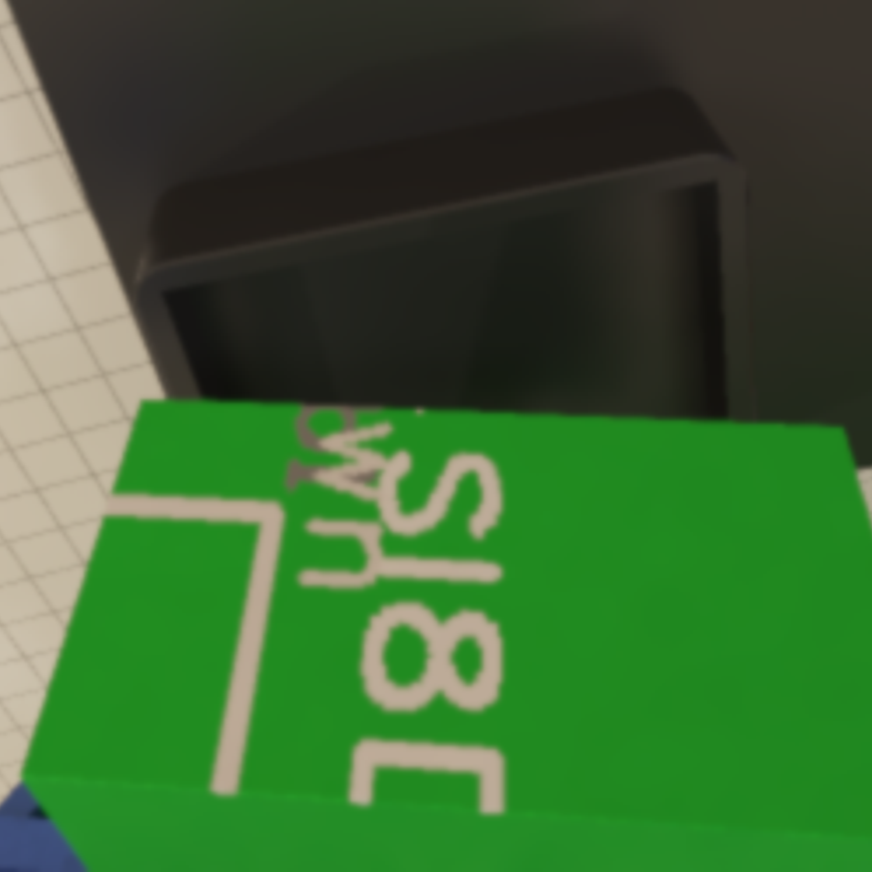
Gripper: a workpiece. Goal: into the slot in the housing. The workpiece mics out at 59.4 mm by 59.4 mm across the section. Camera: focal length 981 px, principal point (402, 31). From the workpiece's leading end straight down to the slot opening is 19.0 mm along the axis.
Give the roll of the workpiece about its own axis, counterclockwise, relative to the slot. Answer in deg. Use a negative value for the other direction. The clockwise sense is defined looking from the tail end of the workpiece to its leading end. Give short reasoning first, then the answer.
Across its leading end, its midline runs from (196, 565) to (777, 596)
Matched to the slot, that would run from (205, 583) to (781, 576)
So it's rolled about 8° clockwise
Final answer: -8
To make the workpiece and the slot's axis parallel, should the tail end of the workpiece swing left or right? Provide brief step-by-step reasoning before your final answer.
Leading end at (479, 580)
20 mm back along its center line: (477, 820)
If it were straight, that would be at (516, 802)
The difference has a component of 42.0 px left
At about 11.71 px/mm, that's 42.0 / 11.71 = 3.6 mm
Its tail end leans asin(3.6 / 20) = 10° that way, so its leading end points right
Final answer: right
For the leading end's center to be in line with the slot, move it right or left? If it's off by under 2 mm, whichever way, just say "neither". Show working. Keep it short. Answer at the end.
Leading end at (479, 580), slot at (479, 433)
Gap along the axis ≈ 19.0 mm
Pushed straight in, it lands at (455, 432)
Its miss has a component of 23.9 px left
Scale that way ≈ 8.31 px/mm
Offset = 23.9 / 8.31 = 2.9 mm
Final answer: right
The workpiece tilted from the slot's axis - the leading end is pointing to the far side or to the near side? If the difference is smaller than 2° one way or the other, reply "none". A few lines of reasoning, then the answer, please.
If it were straight, the workpiece would be seen about 56° from end-on
It's seen about 65° from end-on
Its tail end leans 65 - 56 = 9° to the far side, so its leading end points to the near side
Final answer: near side
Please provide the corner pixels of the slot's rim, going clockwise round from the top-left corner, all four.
(160, 291), (718, 179), (734, 546), (290, 634)
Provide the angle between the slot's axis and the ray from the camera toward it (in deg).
49
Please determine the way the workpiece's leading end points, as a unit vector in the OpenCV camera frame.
[0.07, -0.59, 0.81]
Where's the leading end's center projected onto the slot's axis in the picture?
(508, 581)
